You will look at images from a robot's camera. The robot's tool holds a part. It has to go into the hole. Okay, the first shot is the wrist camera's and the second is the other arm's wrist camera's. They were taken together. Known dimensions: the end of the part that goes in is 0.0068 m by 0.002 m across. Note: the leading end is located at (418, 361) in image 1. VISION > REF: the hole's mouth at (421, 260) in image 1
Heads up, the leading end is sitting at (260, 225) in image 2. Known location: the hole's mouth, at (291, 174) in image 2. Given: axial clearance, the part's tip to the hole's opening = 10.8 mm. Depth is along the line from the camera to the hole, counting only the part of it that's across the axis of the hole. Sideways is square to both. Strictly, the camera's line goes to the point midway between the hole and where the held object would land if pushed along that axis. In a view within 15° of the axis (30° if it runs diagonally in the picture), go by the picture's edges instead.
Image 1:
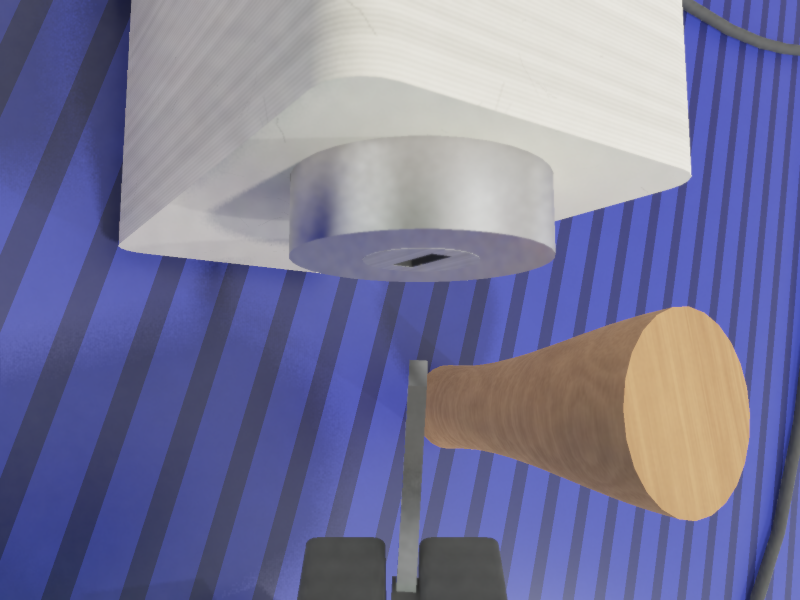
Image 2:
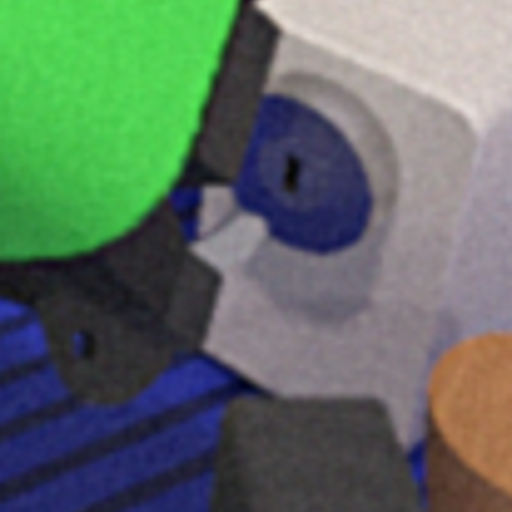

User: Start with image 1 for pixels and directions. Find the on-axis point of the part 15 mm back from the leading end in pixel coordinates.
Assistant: (410, 498)
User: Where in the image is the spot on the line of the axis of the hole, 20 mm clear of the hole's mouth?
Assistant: (421, 446)
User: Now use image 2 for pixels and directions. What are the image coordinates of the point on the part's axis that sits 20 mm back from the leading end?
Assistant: (175, 281)
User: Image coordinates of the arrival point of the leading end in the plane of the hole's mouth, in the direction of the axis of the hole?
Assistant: (299, 195)
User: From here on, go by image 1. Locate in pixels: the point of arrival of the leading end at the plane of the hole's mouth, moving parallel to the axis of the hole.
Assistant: (418, 266)
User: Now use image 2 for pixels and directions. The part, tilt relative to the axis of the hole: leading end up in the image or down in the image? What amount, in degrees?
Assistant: 4° down
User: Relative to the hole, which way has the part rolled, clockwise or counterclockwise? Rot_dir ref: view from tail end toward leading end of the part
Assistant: Counterclockwise
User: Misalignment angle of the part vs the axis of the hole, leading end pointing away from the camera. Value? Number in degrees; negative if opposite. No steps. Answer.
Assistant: -2
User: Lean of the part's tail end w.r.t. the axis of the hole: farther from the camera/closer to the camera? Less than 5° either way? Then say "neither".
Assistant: neither
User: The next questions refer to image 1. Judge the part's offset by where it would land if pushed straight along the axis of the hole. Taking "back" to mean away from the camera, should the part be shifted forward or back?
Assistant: forward
